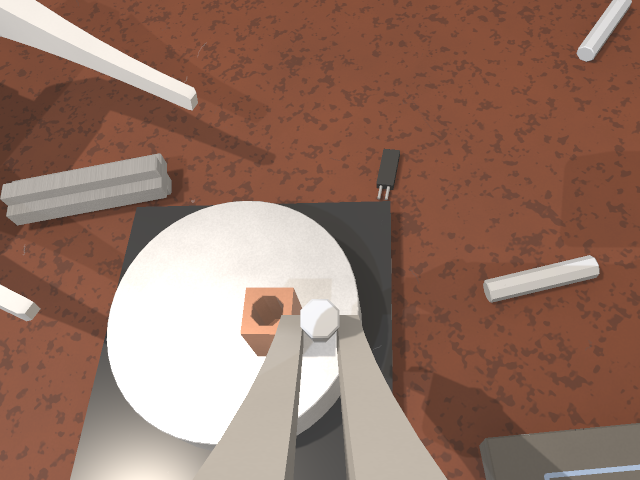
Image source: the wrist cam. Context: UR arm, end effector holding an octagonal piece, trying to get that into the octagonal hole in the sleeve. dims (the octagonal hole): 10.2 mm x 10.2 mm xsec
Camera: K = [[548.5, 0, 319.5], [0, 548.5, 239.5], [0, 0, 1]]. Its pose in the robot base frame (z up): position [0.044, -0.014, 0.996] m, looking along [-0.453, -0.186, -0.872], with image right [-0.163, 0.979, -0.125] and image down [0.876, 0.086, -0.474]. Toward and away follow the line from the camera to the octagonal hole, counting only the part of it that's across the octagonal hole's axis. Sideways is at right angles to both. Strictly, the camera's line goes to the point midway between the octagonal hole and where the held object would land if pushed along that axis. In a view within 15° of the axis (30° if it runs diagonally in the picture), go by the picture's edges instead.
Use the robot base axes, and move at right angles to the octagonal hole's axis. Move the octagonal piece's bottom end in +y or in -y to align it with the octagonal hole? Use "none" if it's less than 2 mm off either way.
-y
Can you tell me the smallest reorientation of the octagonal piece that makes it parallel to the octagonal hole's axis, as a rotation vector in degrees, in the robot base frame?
[10, -15, 0]
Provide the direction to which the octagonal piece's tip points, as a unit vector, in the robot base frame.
[-0.26, -0.17, -0.95]
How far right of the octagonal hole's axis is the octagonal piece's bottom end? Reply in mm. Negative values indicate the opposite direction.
12.5
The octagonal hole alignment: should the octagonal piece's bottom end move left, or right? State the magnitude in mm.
Left, 12.5 mm
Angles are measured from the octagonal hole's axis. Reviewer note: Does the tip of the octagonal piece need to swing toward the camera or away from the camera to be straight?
The tip needs to swing 18.2° toward the camera.
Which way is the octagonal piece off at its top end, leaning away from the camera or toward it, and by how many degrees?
Toward the camera, 18.2°
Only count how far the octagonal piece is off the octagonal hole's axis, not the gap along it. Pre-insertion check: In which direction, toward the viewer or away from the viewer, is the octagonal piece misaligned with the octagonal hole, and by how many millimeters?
Toward the viewer, 14.7 mm
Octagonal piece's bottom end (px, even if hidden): [320, 327]
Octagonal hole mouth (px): [267, 310]
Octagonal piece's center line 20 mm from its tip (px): [320, 324]
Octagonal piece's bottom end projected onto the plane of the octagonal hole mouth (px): [321, 331]
